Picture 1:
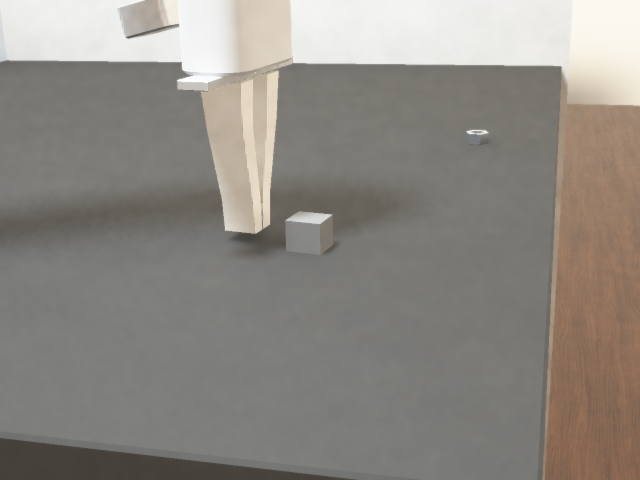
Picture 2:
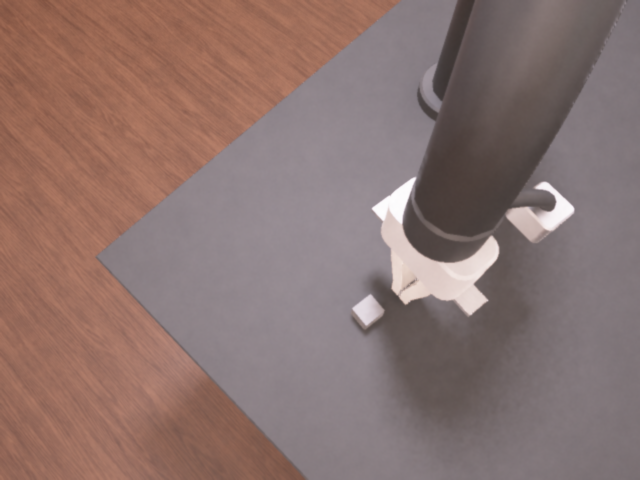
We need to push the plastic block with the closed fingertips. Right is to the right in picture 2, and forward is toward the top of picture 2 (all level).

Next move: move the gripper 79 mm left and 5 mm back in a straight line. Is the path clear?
No.
